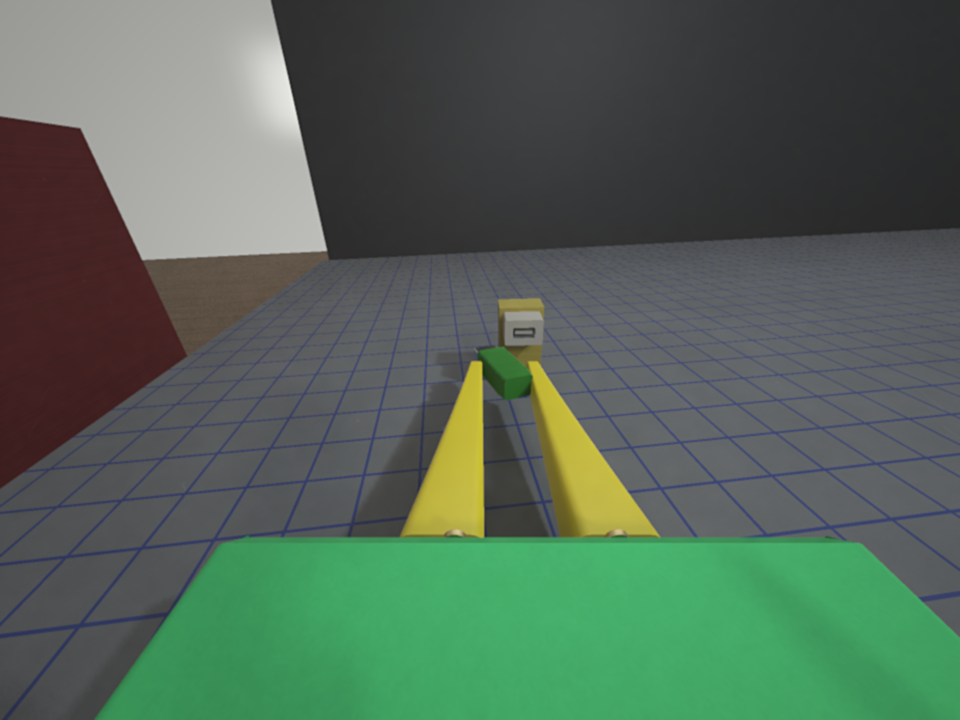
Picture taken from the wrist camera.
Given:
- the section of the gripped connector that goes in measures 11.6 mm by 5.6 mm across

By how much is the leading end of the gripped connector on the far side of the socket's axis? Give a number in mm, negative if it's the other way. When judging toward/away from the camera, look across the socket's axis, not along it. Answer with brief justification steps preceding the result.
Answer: Tip at [483, 351], socket at [524, 333]
Gap along the axis ≈ 2.2 mm
Pushed straight in, it lands at [483, 349]
Its miss has a component of 10.2 px further from the camera
Scale that way ≈ 1.71 px/mm
Offset = 10.2 / 1.71 = 6.0 mm
Answer: 6.0

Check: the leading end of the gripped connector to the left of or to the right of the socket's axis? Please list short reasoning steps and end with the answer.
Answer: Tip at [483, 351], socket at [524, 333]
Gap along the axis ≈ 2.2 mm
Pushed straight in, it lands at [483, 349]
Its miss has a component of 42.2 px to the left
Scale that way ≈ 1.88 px/mm
Offset = 42.2 / 1.88 = 22.4 mm
Answer: left

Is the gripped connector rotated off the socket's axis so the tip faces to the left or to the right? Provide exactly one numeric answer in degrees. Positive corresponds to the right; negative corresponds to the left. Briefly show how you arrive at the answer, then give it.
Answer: Tip at [483, 351]
30 mm back along its center line: [507, 376]
If it were straight, that would be at [484, 380]
The difference has a component of 23.4 px to the right
At about 2.18 px/mm, that's 23.4 / 2.18 = 10.7 mm
Its back end leans asin(10.7 / 30) = 21° that way, so its tip points to the left
Answer: -21

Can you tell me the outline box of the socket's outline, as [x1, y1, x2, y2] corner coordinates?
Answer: [512, 327, 535, 338]

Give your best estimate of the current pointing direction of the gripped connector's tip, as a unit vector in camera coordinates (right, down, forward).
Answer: [-0.36, -0.40, 0.84]
